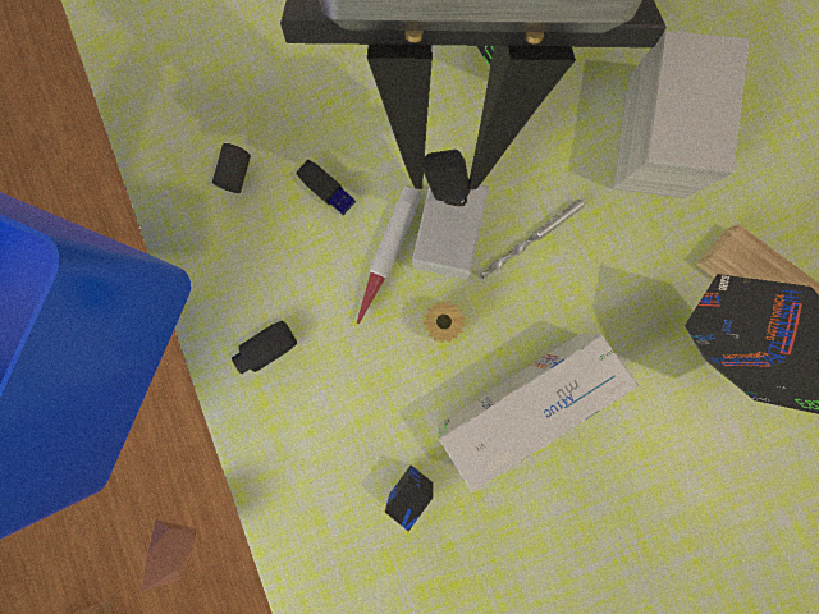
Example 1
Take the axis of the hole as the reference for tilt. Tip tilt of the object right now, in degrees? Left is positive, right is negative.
-11°
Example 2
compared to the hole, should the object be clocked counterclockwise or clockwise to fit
clockwise
